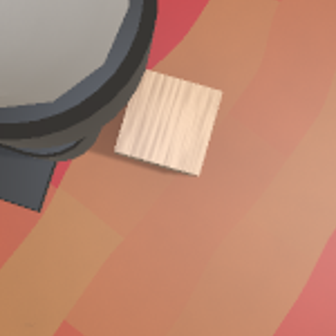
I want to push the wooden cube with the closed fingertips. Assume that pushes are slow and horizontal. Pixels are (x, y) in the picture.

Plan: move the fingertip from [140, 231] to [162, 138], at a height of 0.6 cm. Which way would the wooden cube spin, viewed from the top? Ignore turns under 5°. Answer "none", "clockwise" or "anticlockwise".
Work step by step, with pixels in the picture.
In the picture, it goes mostly up.
The center of mass is at [166, 124].
The push's line passes through the center of mass.
Pushing up, through the center of mass, slides it with almost no turn.
Answer: none
